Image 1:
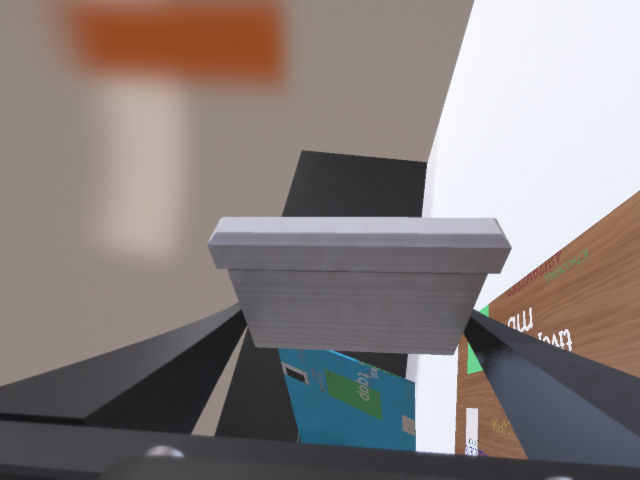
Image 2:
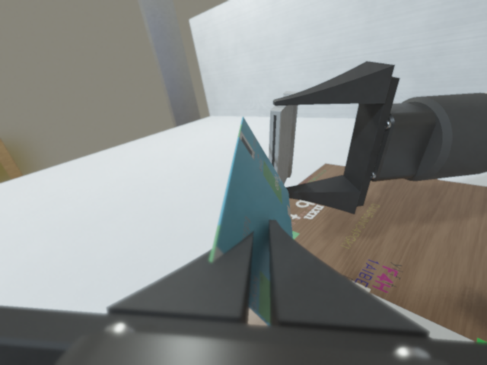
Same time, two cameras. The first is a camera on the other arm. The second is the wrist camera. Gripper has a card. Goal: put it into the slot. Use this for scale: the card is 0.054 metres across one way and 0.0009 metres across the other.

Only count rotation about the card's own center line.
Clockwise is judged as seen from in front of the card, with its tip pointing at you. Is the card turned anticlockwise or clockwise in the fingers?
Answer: clockwise
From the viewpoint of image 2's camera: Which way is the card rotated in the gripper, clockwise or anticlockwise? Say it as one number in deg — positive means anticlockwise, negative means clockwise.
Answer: 28.9
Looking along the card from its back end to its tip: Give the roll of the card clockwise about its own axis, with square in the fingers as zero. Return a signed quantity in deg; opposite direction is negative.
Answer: -28.9
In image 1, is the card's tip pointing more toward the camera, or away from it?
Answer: toward
